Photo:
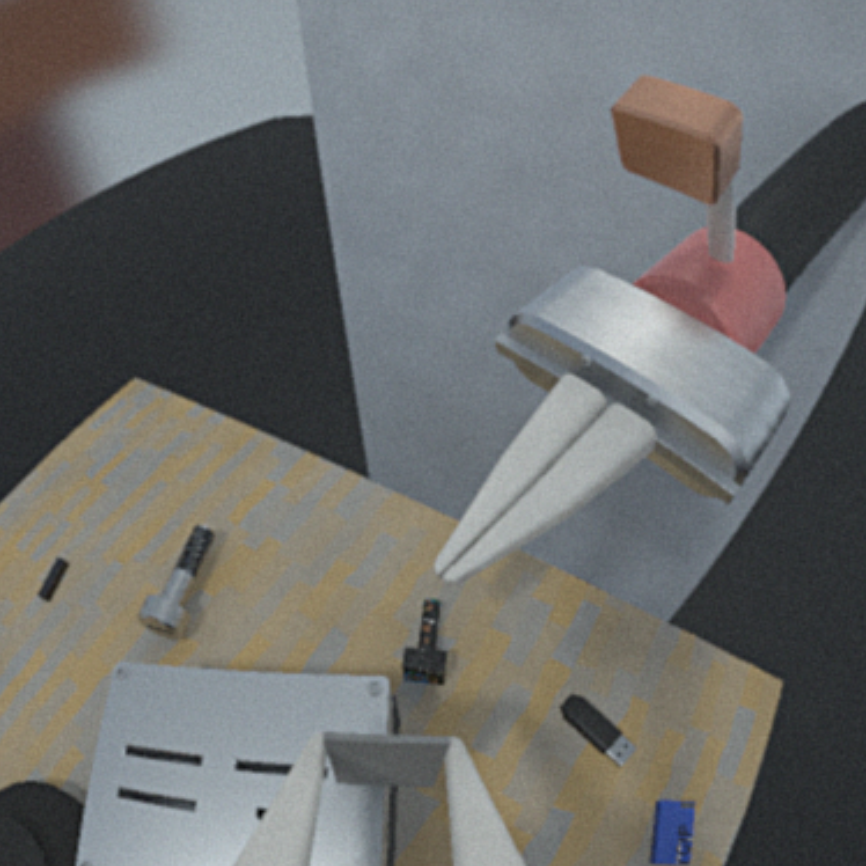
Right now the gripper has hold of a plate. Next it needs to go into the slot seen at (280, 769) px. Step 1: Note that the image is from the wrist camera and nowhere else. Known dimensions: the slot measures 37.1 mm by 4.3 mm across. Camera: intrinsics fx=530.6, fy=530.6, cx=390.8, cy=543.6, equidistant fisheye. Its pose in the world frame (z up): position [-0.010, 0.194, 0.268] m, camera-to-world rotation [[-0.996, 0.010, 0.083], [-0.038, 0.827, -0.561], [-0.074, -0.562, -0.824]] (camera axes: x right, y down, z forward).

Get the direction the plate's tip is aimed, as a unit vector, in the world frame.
[0.09, 0.09, -0.99]

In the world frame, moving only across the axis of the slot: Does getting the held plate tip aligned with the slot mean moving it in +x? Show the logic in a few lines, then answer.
Move right ≈ -40.7 mm, along [-1.00, -0.04, 0.00]
Move down in the image ≈ -5.1 mm, along [-0.04, 1.00, 0.00]
x: -40.7 × -1.0 + -5.1 × -0.04 = 40.9 mm
=> Yes

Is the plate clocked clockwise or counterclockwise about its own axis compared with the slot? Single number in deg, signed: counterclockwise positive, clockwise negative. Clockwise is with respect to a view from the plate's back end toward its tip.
1

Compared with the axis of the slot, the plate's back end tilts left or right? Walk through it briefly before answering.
Tip at (385, 783)
50 mm back along its center line: (386, 742)
If it were straight, that would be at (369, 757)
The difference has a component of 16.5 px right
At about 3.57 px/mm, that's 16.5 / 3.57 = 4.6 mm
Its back end leans asin(4.6 / 50) = 5° that way, so its tip points left
=> Right

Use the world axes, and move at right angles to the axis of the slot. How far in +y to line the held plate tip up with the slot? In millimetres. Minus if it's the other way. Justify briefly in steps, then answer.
Move right ≈ -40.7 mm, along [-1.00, -0.04, 0.00]
Move down in the image ≈ -5.1 mm, along [-0.04, 1.00, 0.00]
y: -40.7 × -0.04 + -5.1 × 1.0 = -3.5 mm
=> -3.5

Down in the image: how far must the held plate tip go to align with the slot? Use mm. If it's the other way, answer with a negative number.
-5.1

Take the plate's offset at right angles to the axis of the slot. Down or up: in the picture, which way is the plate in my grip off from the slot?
down

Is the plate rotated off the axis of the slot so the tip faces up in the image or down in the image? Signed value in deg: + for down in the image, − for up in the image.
5

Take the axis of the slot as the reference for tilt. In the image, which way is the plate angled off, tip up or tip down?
Tip down

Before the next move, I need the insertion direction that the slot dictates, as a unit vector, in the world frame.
[0.00, 0.00, -1.00]
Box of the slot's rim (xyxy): [234, 759, 327, 777]
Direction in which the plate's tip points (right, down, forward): [-0.02, 0.63, 0.77]
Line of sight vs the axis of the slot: 19°

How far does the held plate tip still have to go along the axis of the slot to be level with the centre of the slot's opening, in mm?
Can't tell exactly from this far: probably 0 to 19 mm. A closer look would settle it.
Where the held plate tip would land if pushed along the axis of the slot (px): (385, 784)
